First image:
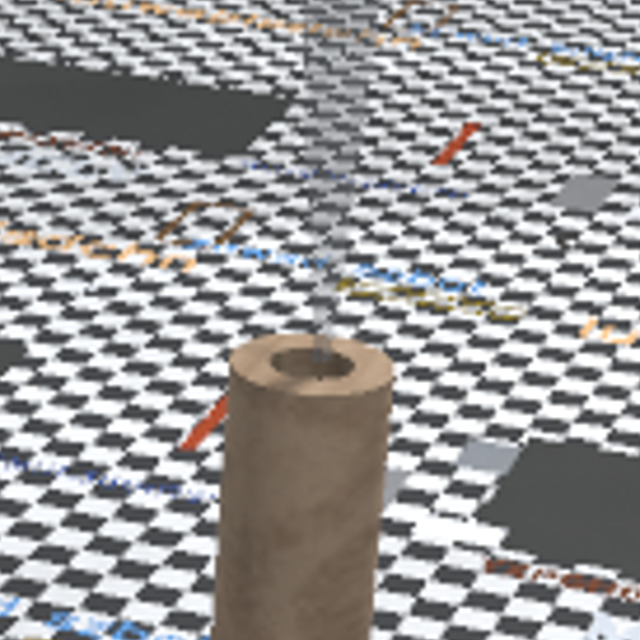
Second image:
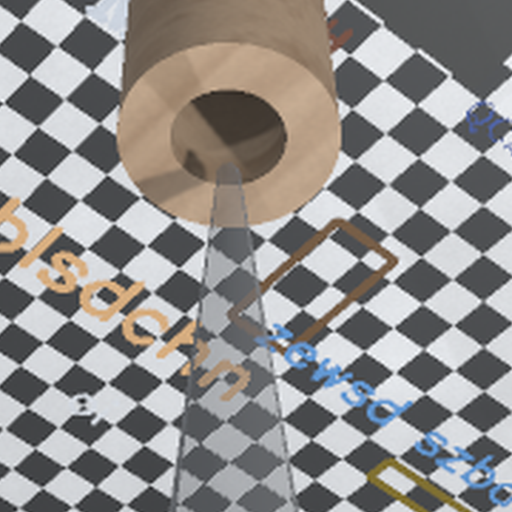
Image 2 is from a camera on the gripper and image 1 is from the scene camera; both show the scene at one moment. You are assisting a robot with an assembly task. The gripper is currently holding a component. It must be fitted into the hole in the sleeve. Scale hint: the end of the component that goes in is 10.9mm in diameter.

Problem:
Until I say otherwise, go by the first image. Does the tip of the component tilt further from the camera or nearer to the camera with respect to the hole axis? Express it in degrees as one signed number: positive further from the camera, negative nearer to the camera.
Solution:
-3
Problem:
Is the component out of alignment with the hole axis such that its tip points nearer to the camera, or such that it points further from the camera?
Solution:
Nearer
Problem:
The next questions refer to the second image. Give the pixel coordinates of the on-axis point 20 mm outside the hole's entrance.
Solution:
[230, 268]
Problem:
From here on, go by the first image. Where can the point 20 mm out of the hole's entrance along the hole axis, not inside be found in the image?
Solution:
[323, 224]
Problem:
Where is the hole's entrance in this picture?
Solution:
[312, 363]
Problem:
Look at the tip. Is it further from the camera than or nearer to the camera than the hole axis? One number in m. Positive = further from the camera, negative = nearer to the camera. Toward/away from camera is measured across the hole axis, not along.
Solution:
-0.003
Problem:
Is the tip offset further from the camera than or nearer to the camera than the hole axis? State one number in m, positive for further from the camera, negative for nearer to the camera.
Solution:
-0.003
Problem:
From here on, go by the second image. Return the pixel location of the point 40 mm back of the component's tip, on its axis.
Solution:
[233, 461]
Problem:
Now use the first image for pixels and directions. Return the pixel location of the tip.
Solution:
[321, 359]
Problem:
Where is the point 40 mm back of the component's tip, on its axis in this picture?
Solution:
[337, 69]
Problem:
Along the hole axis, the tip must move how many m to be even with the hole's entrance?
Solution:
0.002 m
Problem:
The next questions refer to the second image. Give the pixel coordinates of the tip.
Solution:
[228, 171]
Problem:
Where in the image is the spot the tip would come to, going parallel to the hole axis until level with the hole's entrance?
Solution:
[228, 161]
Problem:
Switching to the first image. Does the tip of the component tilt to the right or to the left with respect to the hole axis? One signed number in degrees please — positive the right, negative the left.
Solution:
1
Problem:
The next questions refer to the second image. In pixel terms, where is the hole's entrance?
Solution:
[228, 138]
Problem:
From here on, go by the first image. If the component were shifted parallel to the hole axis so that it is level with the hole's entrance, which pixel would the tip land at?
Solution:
[320, 371]
